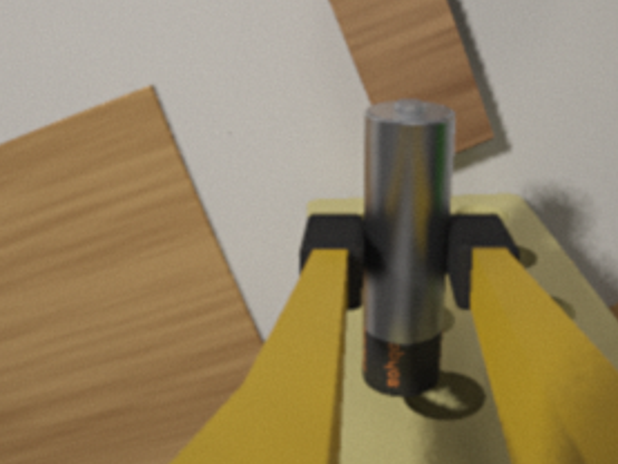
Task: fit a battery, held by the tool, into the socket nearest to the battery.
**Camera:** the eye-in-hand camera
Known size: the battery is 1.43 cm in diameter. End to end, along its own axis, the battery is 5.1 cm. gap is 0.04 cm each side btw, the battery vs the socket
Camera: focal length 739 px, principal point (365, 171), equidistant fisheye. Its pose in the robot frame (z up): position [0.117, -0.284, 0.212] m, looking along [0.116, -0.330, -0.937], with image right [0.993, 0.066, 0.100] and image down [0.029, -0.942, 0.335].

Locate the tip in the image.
(400, 376)
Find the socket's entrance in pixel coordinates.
(443, 394)
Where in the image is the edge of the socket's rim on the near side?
(443, 420)
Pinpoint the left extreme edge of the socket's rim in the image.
(401, 392)
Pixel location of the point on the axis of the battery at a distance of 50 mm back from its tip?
(409, 110)
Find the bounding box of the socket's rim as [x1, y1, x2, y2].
[401, 370, 485, 420]
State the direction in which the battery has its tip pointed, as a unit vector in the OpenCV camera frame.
[-0.01, 0.94, 0.34]
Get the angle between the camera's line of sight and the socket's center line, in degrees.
53 degrees
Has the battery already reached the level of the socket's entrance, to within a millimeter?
Yes
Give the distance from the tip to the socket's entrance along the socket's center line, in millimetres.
0.2 mm
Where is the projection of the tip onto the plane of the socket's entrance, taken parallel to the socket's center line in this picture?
(400, 376)
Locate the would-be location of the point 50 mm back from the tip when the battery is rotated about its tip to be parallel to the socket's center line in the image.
(409, 110)
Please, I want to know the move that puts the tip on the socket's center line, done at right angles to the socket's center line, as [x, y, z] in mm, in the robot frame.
[6.8, 0.4, 6.4]
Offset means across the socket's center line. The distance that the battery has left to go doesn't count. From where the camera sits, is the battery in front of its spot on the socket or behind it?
behind
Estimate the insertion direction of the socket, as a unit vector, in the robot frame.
[0.06, -1.00, 0.00]
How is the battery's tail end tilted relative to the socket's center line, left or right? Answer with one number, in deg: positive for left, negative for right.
0
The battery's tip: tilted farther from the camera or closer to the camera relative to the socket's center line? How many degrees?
0 degrees
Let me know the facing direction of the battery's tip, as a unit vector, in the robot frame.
[0.06, -1.00, 0.00]
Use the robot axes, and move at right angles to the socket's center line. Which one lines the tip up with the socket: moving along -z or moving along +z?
+z
